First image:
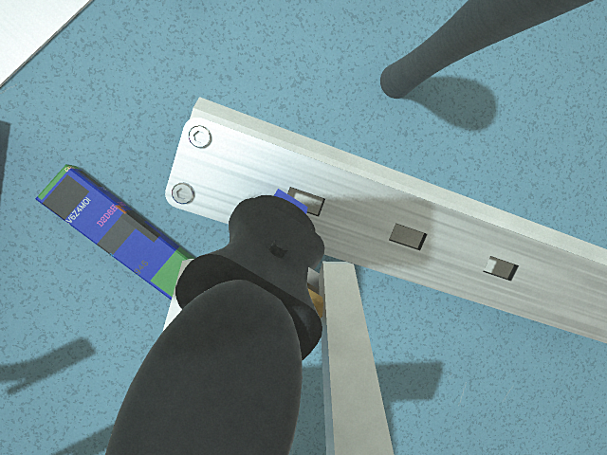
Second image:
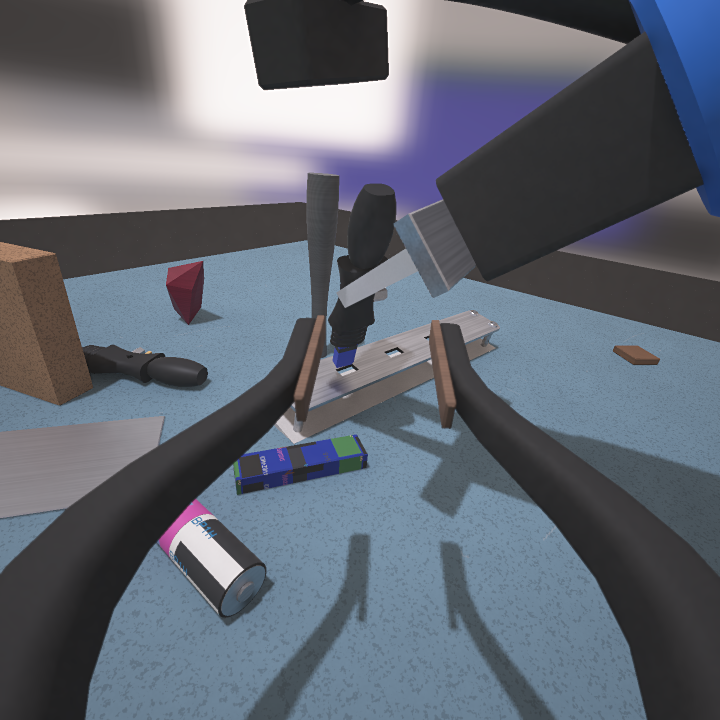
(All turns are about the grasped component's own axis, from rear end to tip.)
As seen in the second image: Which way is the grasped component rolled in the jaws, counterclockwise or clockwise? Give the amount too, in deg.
29° clockwise
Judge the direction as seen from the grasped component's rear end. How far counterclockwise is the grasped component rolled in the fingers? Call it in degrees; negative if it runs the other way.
-29
